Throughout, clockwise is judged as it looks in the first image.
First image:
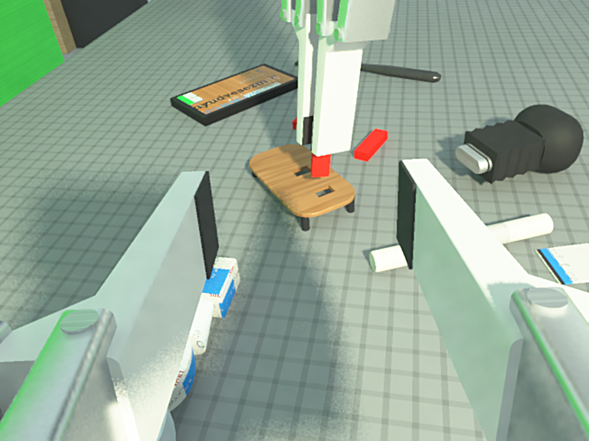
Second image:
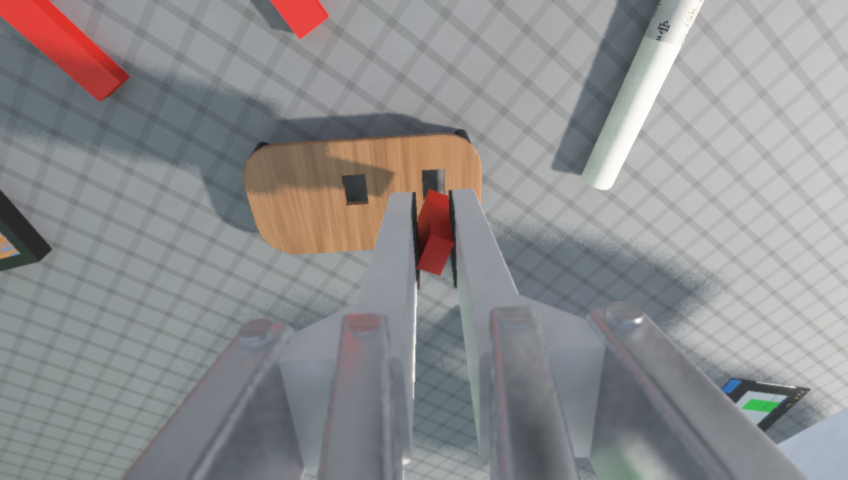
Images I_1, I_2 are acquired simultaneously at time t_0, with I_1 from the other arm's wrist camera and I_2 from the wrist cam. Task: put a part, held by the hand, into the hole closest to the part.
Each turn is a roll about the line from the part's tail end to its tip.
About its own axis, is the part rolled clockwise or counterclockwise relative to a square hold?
Clockwise

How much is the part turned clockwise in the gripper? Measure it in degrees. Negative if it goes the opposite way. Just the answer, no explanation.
23
